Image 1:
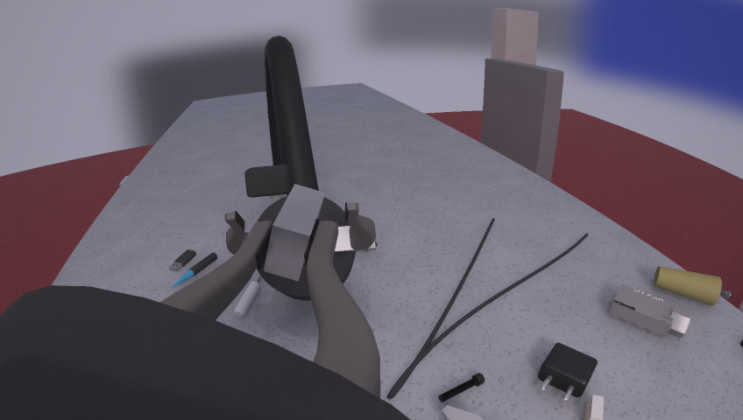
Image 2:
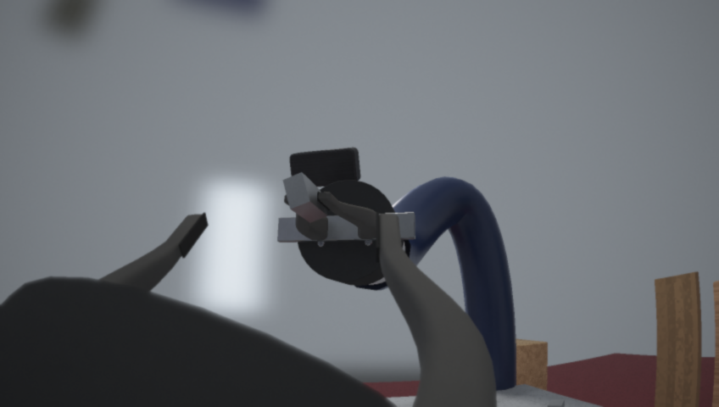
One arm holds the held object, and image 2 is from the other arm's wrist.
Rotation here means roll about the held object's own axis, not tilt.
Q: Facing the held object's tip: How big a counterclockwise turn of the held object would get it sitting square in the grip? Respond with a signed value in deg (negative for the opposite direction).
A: -19
